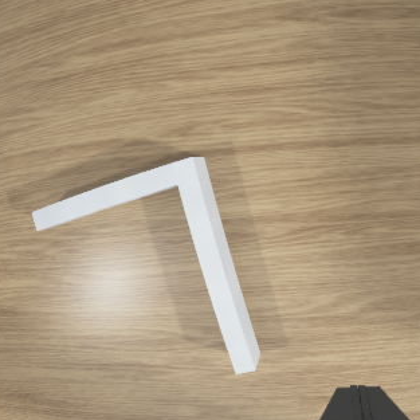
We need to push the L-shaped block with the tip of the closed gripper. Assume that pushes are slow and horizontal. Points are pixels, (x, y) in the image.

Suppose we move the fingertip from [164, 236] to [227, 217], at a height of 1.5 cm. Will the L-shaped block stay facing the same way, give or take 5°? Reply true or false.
true
